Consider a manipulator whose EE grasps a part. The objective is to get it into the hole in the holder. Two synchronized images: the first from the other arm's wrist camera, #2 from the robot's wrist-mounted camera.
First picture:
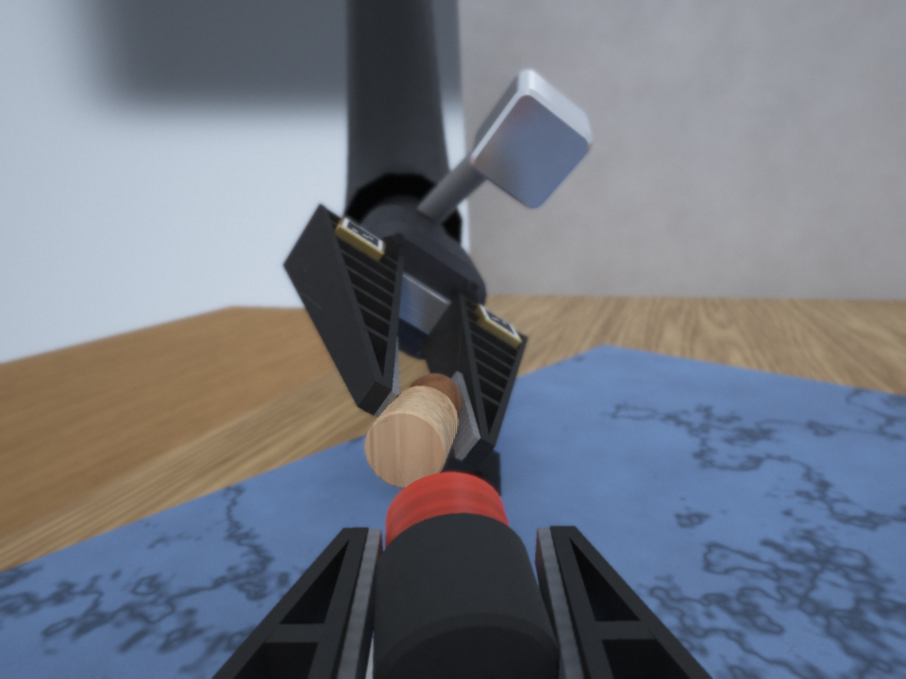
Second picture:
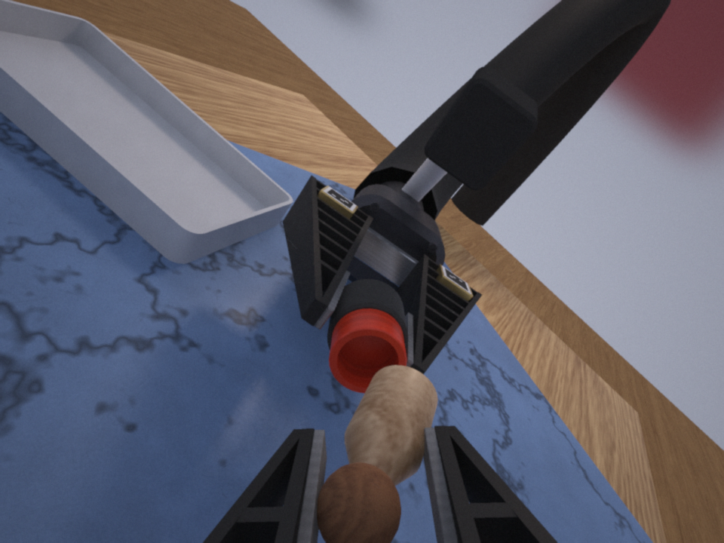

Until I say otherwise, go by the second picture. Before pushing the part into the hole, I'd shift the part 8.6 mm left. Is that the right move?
No. Swing the part's tail end 19° right, pivoting on its leading end. Then make that move, and push it straight in.
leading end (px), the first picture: (404, 451)
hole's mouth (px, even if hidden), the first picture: (445, 520)
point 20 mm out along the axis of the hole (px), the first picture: (436, 454)
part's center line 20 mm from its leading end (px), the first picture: (424, 417)
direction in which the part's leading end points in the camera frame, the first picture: [-0.13, 0.19, -0.97]
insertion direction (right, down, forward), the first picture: [0.12, 0.39, -0.91]
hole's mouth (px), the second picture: (367, 362)
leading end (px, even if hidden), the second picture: (403, 393)
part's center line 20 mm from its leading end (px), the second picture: (379, 456)
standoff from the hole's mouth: 14.1 mm
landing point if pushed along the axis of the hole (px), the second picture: (399, 359)
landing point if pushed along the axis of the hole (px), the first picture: (406, 498)
